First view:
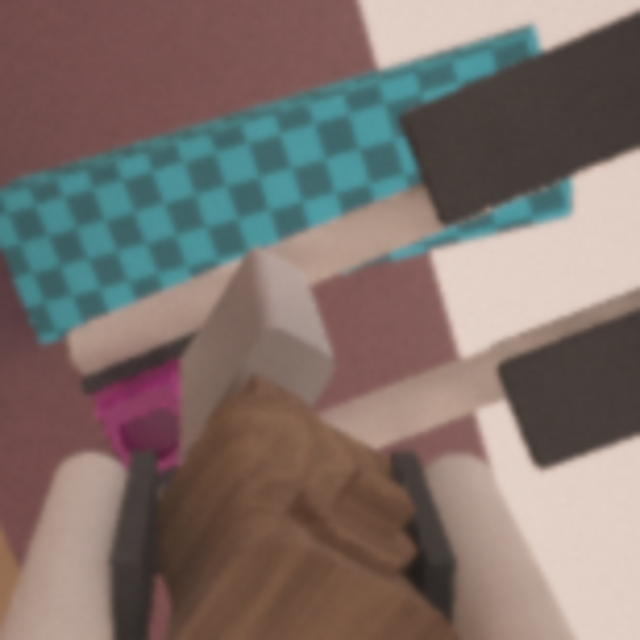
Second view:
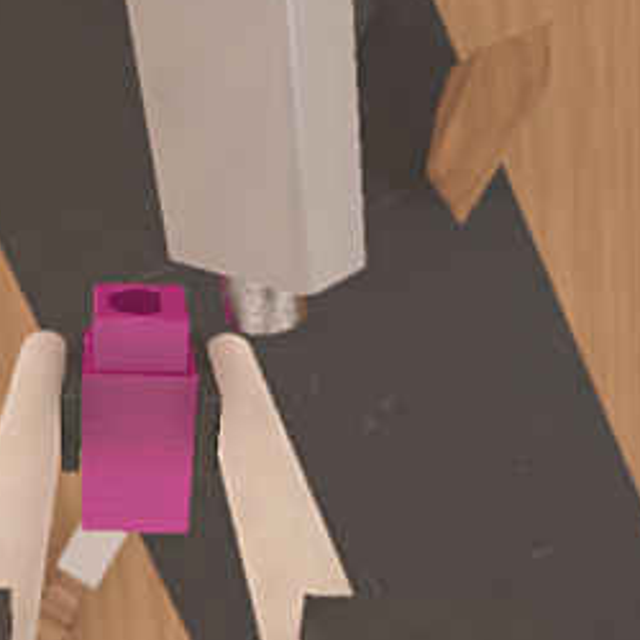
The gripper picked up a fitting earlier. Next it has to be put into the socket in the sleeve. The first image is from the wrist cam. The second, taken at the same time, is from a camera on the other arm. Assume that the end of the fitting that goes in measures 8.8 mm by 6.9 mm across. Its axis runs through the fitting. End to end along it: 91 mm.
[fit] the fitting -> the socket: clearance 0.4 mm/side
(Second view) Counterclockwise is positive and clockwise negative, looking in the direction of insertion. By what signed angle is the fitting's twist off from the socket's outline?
+36°

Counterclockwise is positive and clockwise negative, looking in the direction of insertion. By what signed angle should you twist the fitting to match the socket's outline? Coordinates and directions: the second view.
-36°

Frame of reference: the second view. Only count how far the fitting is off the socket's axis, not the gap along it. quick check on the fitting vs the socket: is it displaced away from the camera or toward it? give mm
toward the camera, 19.5 mm

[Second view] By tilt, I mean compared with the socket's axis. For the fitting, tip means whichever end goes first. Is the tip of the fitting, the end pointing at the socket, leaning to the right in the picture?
Yes

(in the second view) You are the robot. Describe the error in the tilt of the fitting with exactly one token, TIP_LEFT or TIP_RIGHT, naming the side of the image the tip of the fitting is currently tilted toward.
TIP_RIGHT

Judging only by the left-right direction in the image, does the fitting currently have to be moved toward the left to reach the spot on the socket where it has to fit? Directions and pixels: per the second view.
Yes

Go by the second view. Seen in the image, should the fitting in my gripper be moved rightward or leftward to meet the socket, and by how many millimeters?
Leftward, 15.6 mm

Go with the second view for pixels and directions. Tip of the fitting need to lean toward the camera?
Yes

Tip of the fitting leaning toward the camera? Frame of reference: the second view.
No

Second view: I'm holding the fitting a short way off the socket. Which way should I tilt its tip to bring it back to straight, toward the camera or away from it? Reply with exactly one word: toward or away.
toward
